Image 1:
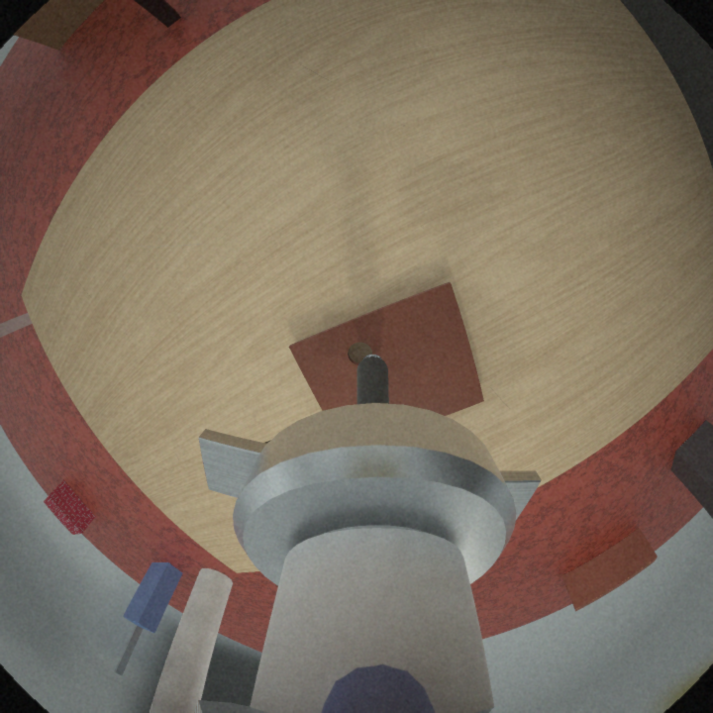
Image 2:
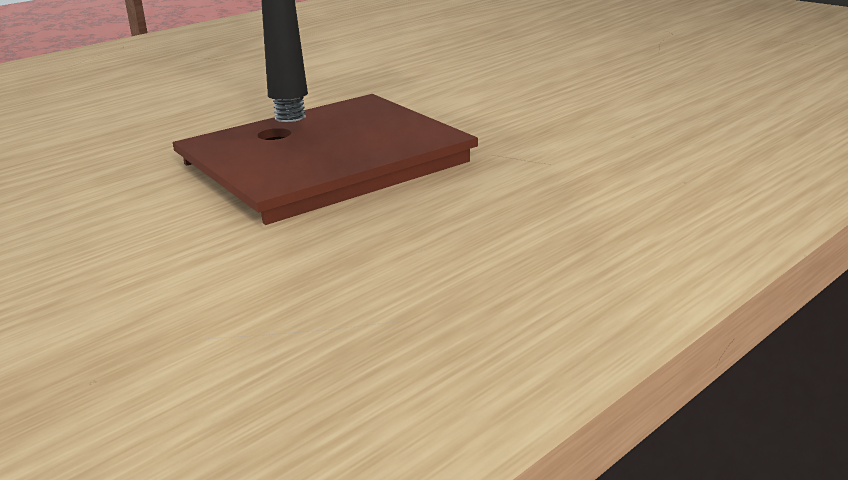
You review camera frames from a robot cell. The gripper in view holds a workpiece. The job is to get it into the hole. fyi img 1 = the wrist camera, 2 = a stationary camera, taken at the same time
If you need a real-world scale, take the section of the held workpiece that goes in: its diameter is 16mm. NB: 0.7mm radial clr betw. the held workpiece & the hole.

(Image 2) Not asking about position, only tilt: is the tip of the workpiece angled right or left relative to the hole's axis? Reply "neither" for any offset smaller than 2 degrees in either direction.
neither
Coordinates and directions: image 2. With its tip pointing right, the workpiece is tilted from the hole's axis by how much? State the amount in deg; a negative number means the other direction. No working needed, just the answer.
-0.3
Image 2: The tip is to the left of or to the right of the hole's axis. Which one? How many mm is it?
Right, 9 mm
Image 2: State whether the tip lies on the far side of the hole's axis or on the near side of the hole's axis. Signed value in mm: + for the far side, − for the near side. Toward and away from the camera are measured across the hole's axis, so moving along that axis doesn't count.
-4
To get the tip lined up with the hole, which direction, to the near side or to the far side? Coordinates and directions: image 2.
Far side
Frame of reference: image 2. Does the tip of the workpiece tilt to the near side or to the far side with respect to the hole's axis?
Near side
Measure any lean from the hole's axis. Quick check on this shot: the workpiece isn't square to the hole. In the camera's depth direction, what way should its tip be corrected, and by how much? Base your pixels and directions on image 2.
Away from the camera, 2.7°
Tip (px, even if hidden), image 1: (372, 364)
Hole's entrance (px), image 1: (360, 354)
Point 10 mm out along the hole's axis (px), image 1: (359, 359)
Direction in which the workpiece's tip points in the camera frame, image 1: [0.05, -0.31, 0.95]
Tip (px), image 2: (290, 118)
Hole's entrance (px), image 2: (274, 134)
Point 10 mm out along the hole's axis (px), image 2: (272, 115)
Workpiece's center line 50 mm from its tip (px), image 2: (280, 18)
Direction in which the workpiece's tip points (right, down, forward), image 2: [0.04, 0.91, 0.41]
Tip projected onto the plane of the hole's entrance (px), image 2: (292, 134)
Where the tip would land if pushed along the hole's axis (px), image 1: (372, 360)
